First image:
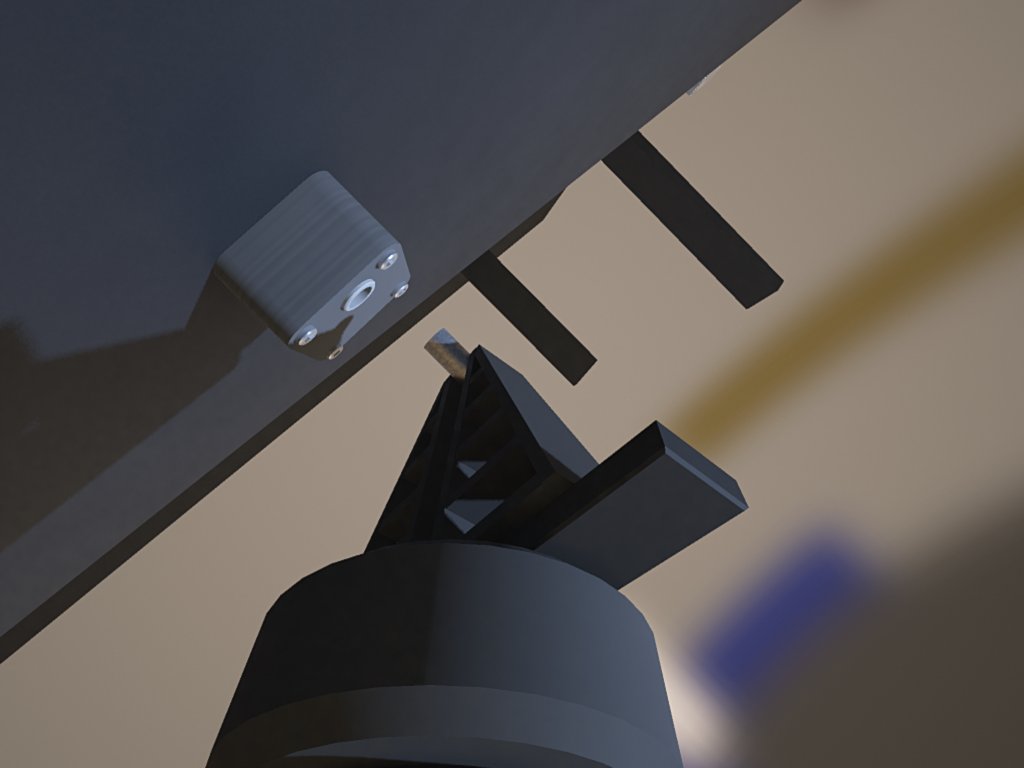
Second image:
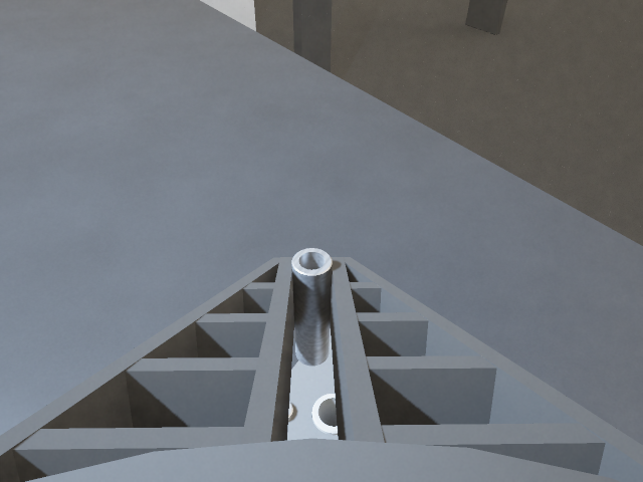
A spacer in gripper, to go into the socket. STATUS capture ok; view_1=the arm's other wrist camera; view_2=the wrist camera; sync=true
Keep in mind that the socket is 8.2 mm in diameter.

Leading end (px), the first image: [434, 337]
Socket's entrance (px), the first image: [360, 297]
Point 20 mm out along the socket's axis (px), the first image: [412, 348]
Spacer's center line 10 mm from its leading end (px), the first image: [459, 363]
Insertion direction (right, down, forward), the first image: [-0.71, -0.71, -0.03]
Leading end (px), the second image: [312, 351]
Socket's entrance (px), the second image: [333, 411]
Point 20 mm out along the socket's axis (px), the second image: [335, 367]
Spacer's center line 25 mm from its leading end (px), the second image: [312, 277]
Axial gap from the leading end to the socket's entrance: 22.1 mm
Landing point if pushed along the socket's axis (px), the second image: [312, 401]
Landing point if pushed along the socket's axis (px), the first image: [377, 281]
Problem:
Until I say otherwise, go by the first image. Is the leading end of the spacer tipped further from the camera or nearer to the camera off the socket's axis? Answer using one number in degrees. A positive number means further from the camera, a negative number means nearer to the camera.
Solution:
0
